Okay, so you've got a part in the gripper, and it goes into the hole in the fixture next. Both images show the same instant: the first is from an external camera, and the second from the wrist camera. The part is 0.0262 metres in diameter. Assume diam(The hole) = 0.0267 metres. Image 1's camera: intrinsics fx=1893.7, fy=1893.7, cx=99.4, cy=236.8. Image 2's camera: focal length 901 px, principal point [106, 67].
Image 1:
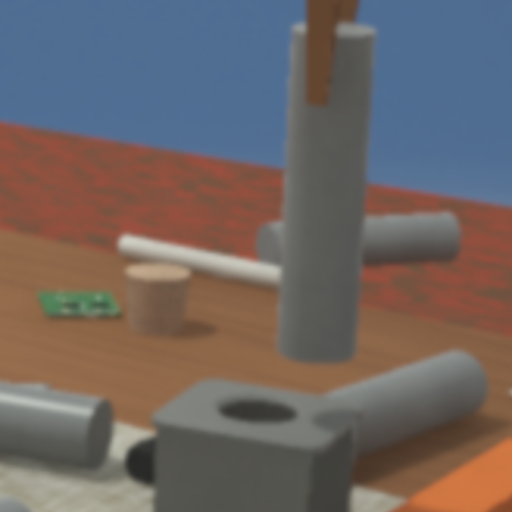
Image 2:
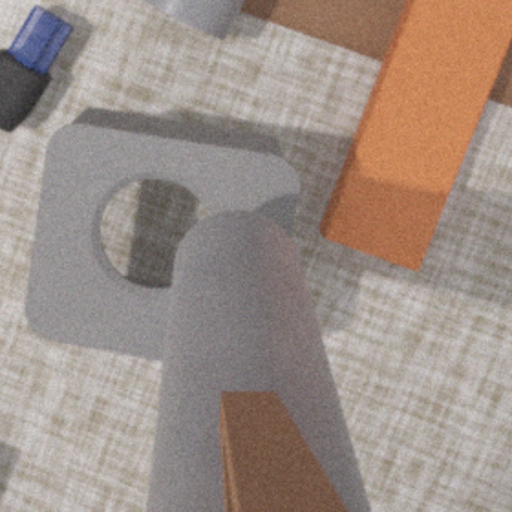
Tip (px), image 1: [316, 350]
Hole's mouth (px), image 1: [258, 408]
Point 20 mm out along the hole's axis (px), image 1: [261, 351]
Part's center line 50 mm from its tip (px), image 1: [324, 203]
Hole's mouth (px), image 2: [155, 235]
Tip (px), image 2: [237, 270]
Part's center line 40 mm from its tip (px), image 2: [244, 357]
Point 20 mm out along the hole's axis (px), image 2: [149, 261]
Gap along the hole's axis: 22.4 mm
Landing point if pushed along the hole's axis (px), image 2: [234, 240]
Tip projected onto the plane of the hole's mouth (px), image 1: [312, 415]
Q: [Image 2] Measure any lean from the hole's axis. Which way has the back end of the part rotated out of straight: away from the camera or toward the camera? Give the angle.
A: Away from the camera, 3°
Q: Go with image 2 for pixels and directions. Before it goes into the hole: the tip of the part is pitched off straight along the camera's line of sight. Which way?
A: Toward the lens
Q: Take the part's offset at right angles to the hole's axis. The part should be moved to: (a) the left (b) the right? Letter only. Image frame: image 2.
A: a
